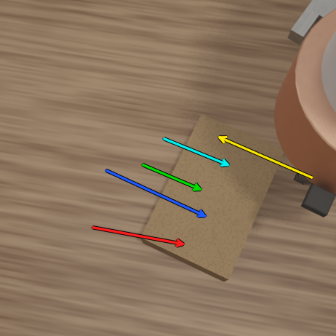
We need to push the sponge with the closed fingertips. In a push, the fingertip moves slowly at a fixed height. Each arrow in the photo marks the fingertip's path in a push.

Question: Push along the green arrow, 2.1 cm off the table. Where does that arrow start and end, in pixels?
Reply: From (142, 164) to (200, 189)

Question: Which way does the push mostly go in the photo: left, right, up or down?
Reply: right

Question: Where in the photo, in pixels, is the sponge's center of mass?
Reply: (212, 197)

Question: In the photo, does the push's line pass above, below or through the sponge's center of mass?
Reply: Through it

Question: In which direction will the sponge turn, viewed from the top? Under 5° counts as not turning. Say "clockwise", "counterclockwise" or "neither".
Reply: neither
